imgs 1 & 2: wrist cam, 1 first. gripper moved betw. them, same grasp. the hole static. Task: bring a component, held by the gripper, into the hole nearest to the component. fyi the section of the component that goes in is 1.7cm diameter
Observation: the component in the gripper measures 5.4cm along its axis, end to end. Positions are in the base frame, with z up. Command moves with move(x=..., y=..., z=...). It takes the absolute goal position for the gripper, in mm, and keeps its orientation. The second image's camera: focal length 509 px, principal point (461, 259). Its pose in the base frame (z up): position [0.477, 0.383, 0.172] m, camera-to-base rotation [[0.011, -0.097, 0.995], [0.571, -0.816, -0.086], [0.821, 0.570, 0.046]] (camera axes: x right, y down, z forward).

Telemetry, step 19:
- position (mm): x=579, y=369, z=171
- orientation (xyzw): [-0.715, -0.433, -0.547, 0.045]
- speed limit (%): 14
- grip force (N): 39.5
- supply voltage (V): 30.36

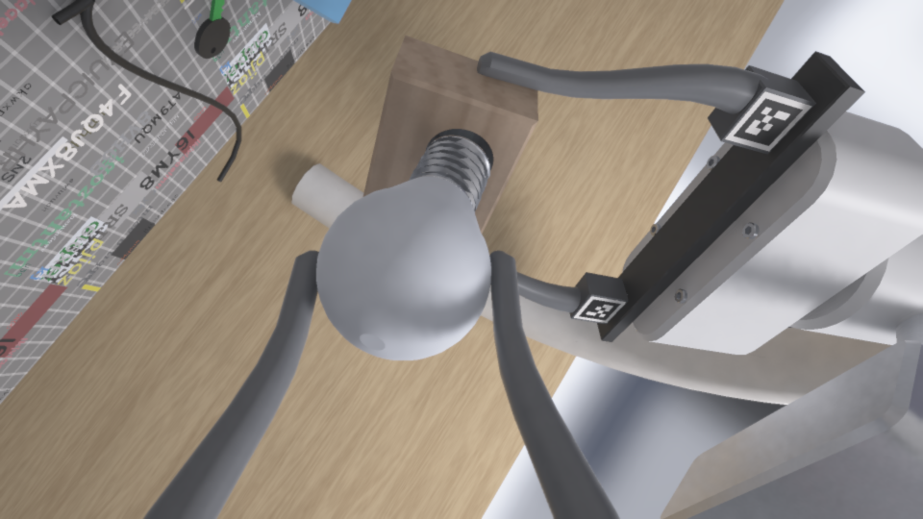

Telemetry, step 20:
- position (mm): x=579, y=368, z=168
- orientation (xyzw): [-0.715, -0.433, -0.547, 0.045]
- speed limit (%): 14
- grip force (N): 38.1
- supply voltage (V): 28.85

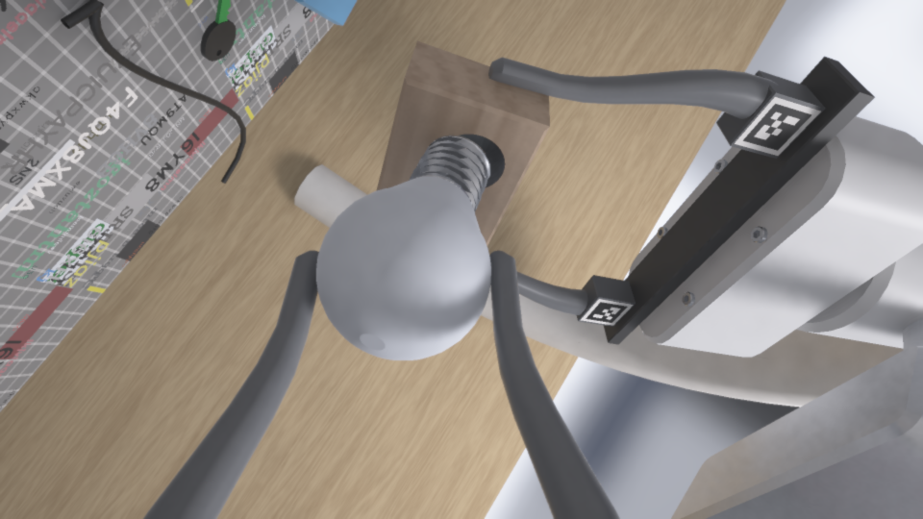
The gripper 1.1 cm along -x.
move(x=568, y=368, z=168)

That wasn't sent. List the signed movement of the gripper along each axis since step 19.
x=0, y=-1, z=-3
